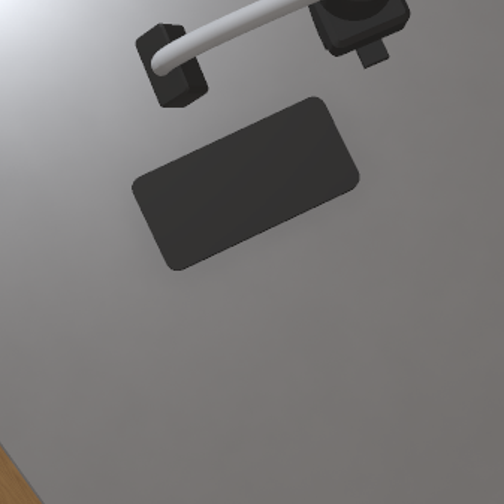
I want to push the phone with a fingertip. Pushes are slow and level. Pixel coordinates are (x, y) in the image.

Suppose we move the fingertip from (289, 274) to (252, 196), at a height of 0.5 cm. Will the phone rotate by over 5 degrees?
No
